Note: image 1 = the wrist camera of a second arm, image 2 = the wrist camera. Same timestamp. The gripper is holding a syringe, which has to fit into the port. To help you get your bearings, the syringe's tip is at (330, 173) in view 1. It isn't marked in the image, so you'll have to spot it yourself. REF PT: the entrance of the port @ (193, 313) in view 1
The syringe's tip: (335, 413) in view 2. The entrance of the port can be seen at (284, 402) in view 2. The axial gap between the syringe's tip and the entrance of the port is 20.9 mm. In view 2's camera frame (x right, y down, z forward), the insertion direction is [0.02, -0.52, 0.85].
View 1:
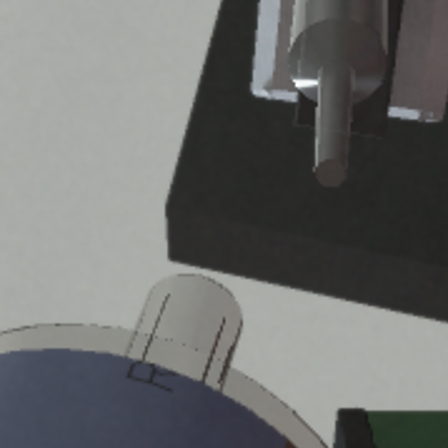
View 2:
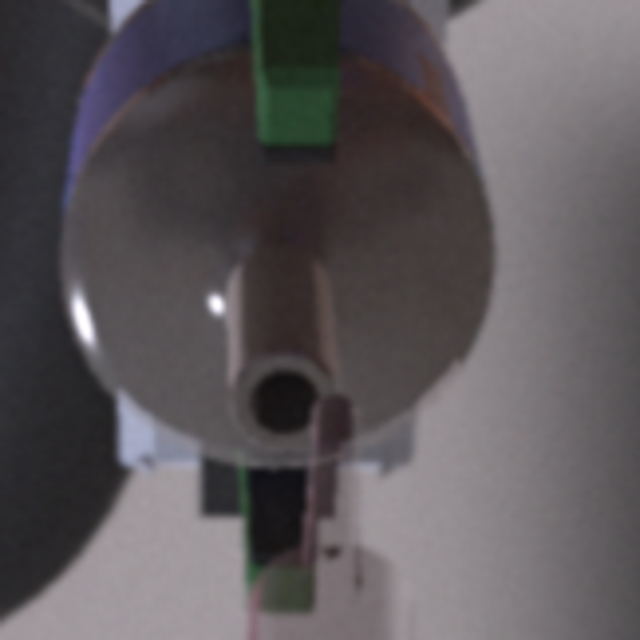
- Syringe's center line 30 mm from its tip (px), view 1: (338, 39)
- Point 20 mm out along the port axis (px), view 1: (237, 191)
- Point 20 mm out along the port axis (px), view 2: (290, 518)
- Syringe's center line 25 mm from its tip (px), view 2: (330, 619)
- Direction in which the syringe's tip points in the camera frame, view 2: [0.06, -0.61, 0.79]
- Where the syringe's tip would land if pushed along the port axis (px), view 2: (325, 298)
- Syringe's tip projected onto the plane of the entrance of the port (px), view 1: (294, 300)

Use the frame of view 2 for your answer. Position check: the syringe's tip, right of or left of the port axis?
Right

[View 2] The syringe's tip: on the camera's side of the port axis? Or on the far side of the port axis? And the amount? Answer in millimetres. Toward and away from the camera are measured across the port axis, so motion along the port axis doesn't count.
Camera's side, 7.8 mm

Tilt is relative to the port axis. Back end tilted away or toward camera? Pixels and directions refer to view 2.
away

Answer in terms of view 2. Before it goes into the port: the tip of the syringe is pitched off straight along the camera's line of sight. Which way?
Toward the lens
